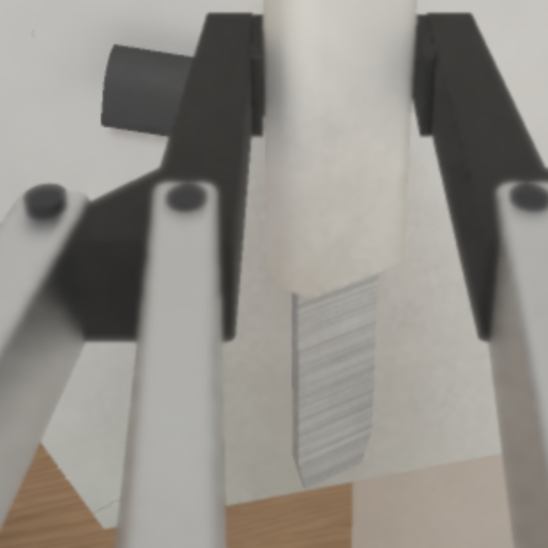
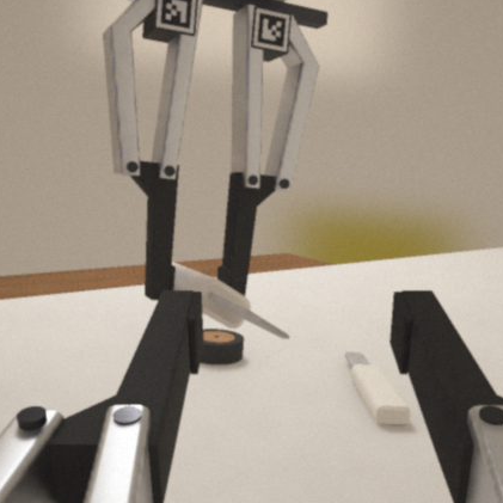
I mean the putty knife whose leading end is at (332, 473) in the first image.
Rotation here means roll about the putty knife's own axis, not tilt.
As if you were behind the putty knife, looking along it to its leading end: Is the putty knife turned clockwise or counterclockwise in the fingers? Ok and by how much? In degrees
Counterclockwise, 28°
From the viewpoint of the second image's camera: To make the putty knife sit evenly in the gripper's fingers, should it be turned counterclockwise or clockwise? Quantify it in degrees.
Counterclockwise, 28°
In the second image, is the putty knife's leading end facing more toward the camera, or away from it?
Toward
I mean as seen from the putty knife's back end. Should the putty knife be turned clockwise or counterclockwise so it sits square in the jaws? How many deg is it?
Clockwise, 28°
